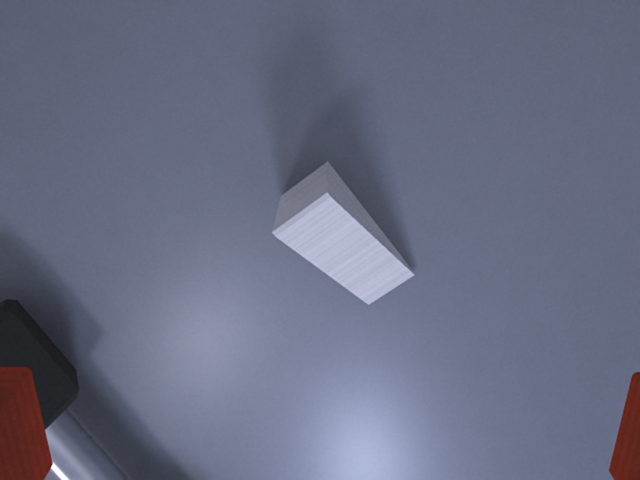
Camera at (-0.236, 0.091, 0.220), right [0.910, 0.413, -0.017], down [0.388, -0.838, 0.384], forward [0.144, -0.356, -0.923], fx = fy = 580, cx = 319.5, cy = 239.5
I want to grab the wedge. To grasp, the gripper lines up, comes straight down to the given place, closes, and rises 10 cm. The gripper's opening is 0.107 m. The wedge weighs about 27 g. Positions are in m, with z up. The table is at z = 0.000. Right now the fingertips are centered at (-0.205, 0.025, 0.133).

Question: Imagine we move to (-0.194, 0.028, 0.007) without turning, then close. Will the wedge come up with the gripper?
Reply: Yes

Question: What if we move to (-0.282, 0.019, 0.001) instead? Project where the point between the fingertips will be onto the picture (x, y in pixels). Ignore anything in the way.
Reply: (140, 129)

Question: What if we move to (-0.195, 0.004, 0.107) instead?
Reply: (332, 424)

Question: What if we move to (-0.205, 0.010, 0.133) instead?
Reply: (296, 477)
